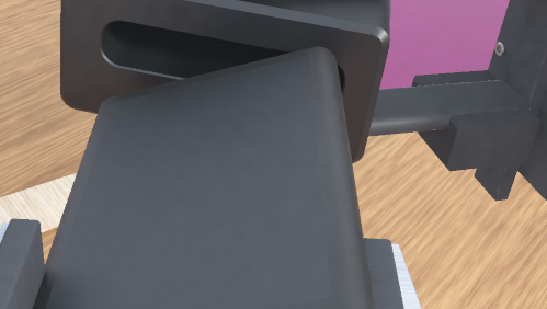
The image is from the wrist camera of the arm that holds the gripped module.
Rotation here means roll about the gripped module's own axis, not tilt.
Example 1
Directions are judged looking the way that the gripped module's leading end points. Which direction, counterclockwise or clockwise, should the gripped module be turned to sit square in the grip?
clockwise

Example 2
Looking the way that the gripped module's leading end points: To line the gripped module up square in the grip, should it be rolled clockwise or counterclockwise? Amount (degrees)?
19 degrees clockwise

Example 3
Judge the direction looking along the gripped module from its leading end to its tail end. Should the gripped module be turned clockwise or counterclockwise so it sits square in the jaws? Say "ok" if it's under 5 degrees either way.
counterclockwise
